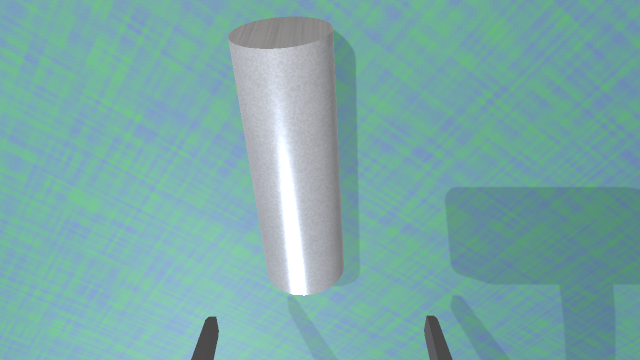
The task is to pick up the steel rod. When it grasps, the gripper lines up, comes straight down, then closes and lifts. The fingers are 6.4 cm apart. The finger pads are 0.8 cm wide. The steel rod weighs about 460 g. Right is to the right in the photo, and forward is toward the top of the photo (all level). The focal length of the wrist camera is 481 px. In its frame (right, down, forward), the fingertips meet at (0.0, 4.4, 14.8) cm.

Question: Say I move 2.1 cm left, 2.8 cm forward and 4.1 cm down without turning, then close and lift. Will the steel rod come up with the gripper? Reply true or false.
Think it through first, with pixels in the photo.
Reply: Open fingertips: (167, 175) and (351, 174)
Their height above the table: 0.9 cm
Way in: clear.
The fingers overlap it by 2.0 cm from their tips.
Width at the pads: 2.9 cm
Once gripped, the pads press on it head-on.
Weight: about 460 g
Center of mass: (295, 167), 0.7 cm horizontally from the middle of where it's gripped
The pads can hold that.
Answer: true

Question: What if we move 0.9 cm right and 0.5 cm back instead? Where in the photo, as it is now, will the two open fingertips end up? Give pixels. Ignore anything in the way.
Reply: (247, 334) and (451, 333)

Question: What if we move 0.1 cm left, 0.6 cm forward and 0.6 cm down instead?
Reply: (215, 294) and (420, 293)

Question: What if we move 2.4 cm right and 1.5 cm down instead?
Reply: (295, 286) and (487, 285)

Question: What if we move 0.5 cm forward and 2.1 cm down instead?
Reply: (226, 265) and (415, 264)

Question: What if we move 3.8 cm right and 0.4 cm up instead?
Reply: (340, 335) and (553, 334)
